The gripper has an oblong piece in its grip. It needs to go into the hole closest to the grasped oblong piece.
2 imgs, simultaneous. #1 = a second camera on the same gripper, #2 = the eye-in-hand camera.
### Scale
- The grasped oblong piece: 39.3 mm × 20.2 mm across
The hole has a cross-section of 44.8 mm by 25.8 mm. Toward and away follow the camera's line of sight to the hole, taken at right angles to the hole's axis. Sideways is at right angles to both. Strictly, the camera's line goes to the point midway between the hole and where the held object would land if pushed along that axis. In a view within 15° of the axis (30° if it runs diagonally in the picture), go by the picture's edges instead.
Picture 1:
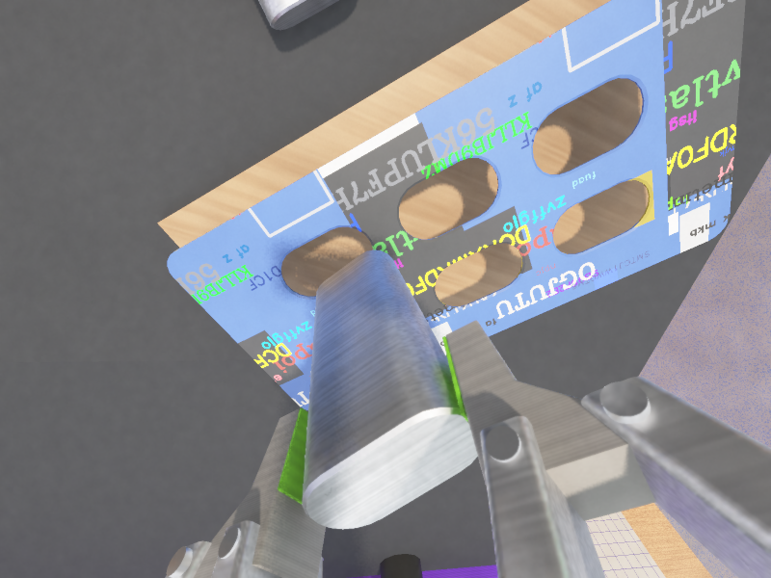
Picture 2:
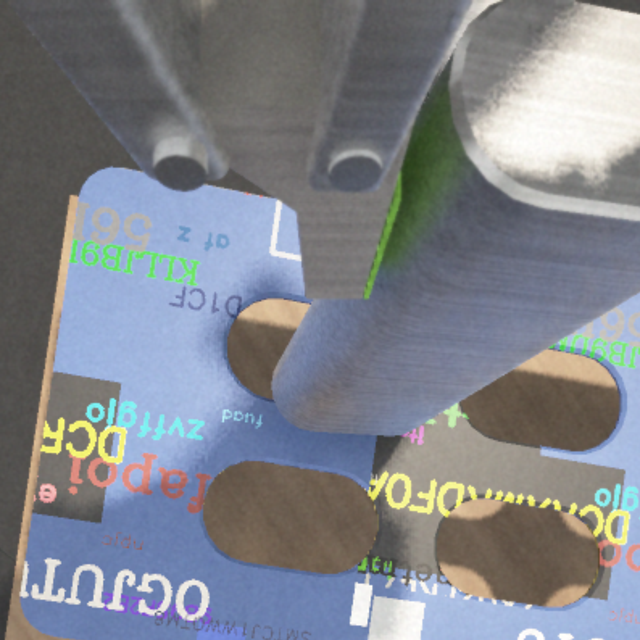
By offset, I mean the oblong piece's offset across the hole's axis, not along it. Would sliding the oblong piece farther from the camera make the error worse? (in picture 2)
No
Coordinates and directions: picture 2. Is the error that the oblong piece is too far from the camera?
No
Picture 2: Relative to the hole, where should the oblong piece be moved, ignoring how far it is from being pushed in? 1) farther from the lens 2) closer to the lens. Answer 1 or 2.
1
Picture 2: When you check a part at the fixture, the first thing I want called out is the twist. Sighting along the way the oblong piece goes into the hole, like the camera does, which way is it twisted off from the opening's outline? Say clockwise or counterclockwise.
counterclockwise
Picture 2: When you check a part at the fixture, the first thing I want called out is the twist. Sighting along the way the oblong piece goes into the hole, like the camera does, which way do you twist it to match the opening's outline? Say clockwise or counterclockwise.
clockwise
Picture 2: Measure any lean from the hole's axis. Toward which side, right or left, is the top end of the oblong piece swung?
right
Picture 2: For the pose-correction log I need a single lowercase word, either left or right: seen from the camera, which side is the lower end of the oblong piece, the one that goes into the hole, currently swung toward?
left
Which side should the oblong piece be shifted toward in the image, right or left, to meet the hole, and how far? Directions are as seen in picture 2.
Left, 12 mm
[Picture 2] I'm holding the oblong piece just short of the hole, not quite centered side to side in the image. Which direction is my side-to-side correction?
Leftward.
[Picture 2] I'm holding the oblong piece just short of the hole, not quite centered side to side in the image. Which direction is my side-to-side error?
Rightward.
